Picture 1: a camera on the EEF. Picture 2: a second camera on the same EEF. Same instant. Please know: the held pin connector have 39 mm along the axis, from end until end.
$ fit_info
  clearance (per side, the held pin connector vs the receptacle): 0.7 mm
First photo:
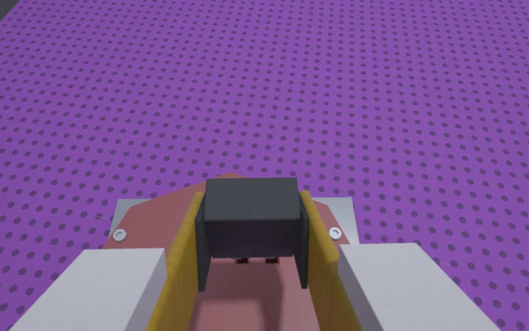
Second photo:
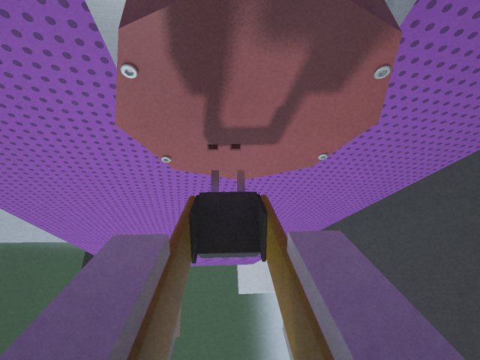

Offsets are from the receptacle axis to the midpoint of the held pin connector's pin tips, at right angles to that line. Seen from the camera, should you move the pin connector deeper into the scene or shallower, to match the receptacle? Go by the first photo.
Deeper
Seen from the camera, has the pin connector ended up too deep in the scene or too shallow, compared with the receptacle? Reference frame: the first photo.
Too shallow
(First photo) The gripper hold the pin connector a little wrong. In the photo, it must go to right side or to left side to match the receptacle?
Right side
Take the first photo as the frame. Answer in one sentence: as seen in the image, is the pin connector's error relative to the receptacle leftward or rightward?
Its error is leftward.
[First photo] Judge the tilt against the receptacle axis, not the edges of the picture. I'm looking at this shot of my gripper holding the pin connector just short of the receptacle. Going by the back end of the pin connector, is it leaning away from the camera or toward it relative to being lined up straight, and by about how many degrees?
Away from the camera, 2°
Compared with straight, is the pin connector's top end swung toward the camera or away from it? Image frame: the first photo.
The top end is swung away from the camera.
